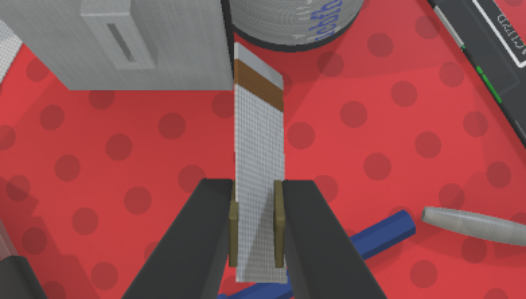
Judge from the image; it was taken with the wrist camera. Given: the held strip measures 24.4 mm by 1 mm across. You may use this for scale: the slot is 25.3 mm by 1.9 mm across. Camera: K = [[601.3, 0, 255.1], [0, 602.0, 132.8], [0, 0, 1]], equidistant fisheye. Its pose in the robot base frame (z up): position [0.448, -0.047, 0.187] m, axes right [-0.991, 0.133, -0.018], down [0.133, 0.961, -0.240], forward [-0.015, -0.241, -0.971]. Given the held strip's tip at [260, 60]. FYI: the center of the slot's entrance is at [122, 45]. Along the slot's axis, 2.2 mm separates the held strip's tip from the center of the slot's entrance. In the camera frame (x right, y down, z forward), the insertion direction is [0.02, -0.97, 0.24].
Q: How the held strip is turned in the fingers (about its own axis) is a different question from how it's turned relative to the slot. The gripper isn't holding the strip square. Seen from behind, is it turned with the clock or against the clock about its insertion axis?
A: It's turned against the clock.

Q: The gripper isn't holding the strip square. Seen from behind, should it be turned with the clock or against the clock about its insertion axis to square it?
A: It should be turned with the clock.

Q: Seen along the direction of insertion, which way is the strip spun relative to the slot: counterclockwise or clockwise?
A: It's spun counterclockwise.

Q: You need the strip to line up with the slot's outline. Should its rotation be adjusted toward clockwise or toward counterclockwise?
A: It should be adjusted toward clockwise.

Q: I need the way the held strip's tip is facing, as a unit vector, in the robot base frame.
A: [-0.12, -0.99, -0.03]

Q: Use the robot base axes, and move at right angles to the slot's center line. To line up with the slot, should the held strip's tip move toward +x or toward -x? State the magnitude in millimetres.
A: +x, 33.0 mm

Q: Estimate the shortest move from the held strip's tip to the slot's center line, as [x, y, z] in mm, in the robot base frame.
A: [33.0, -5.0, 4.6]

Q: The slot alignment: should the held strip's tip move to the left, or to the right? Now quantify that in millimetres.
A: left, 33.7 mm

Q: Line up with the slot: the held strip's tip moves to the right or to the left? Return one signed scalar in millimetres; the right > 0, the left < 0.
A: -33.7

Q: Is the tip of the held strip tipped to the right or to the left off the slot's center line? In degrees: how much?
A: left, 1.5°

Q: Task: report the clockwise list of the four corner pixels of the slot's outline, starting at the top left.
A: [105, 23], [113, 23], [136, 63], [129, 63]

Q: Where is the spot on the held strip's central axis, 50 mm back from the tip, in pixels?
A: [263, 270]

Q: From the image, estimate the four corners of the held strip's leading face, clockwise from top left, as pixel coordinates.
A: [234, 43], [238, 42], [282, 75], [279, 76]

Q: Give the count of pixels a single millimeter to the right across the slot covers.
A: 4.1

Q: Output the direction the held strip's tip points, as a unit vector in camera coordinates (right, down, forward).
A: [-0.01, -0.96, 0.27]

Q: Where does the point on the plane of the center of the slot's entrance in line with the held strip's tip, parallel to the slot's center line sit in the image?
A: [260, 52]

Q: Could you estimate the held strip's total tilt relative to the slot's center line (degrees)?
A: 2.3°
